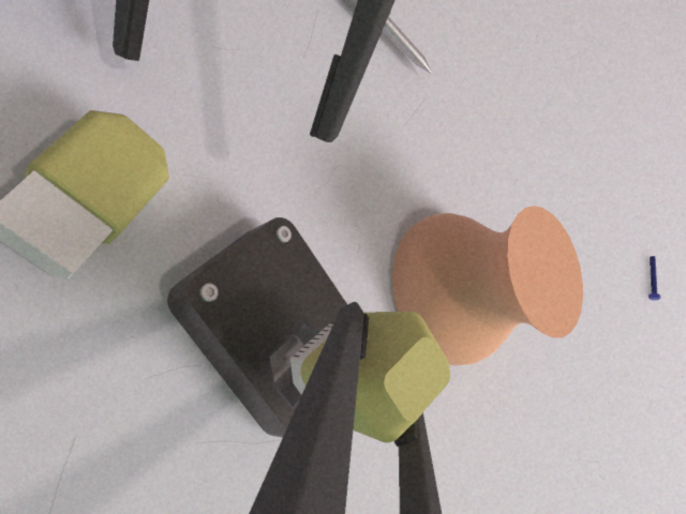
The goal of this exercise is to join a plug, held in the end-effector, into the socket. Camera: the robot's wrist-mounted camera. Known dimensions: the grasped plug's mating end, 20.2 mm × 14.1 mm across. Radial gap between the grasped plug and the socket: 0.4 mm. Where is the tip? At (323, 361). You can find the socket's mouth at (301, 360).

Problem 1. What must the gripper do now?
Tilt the plug's back end 6° toward the top of the picture and 7° away from the viewer, pivoting on its tip. Move the plug 0.6 mm toward the top of the picture and 0.8 mm away from the viewer. Then slide it straight in.
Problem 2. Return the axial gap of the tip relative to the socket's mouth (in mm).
12.1
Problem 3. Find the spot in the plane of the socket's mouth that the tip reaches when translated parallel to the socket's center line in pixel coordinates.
(299, 362)
